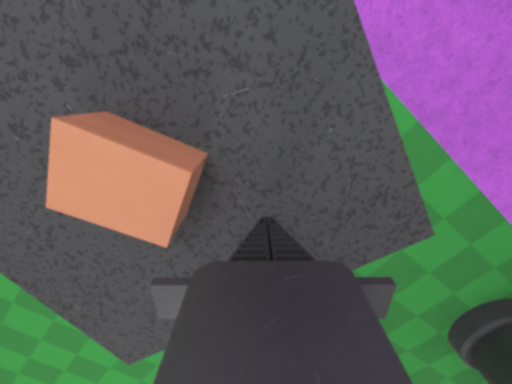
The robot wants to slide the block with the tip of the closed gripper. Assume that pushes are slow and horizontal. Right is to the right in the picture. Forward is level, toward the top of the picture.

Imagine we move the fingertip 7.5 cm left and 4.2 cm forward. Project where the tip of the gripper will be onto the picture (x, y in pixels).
(160, 172)

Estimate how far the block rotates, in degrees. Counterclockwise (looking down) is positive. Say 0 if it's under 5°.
23

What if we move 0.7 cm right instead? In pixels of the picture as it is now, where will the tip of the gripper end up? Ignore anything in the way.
(275, 223)

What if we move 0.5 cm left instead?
(259, 223)

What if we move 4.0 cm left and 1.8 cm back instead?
(215, 242)

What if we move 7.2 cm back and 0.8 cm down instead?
(264, 284)
